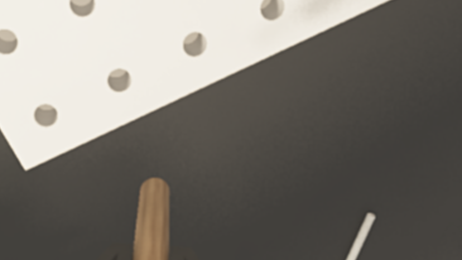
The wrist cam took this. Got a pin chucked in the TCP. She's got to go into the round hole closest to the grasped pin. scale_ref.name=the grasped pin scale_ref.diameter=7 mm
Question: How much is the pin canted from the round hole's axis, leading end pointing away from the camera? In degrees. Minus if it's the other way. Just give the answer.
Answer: 7

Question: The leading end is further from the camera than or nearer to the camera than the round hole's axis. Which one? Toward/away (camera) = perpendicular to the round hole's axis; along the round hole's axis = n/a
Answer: Further

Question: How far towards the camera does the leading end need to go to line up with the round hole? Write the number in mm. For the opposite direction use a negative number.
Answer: 6

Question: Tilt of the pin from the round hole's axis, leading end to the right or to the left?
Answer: Right

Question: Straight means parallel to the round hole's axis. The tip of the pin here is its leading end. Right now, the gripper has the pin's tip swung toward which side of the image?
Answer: Right
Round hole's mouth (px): (119, 80)
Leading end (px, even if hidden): (155, 190)
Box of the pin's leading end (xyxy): [143, 179, 166, 201]
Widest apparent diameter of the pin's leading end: 23 px
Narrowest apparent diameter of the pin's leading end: 21 px
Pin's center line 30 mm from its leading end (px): (151, 244)
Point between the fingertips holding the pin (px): (150, 255)
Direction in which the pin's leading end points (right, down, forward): [0.04, -0.42, 0.91]
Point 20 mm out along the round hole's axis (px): (125, 101)
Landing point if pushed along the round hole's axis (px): (128, 97)
